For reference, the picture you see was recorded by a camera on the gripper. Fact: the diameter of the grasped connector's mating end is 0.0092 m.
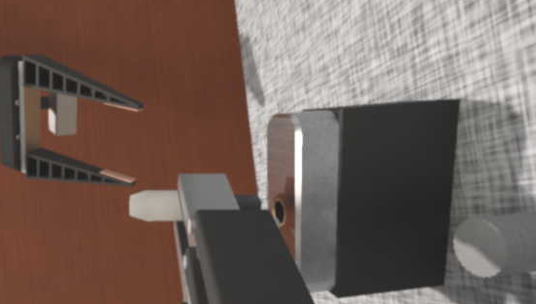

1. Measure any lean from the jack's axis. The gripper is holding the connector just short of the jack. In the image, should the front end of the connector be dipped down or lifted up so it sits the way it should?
up

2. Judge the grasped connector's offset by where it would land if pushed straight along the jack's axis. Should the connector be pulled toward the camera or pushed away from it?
pulled

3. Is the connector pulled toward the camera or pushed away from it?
pushed

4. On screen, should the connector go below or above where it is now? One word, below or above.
below

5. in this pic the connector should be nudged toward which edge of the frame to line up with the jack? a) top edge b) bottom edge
b

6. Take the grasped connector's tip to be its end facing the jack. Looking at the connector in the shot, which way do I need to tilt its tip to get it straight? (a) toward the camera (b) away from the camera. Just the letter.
b

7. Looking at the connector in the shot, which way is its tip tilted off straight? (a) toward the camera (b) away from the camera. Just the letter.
a

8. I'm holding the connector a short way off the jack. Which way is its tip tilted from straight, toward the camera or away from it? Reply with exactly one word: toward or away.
toward
